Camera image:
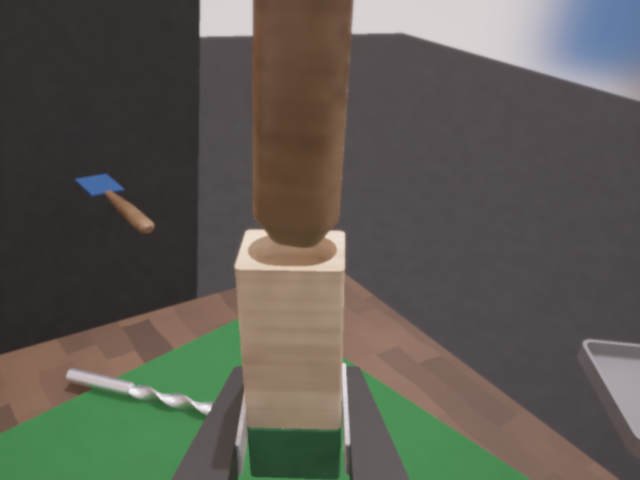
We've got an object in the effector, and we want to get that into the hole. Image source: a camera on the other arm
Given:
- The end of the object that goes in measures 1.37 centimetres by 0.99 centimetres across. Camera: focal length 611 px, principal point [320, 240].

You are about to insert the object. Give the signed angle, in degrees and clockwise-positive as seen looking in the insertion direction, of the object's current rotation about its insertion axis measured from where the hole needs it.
+11.8°
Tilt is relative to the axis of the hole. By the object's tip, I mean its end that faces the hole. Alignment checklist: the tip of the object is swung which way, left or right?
left
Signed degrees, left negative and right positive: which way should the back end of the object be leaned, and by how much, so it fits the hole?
-2.7°
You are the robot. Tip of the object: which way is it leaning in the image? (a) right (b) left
b
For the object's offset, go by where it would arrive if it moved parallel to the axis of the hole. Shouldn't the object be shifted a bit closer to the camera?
No
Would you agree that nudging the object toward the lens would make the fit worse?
Yes
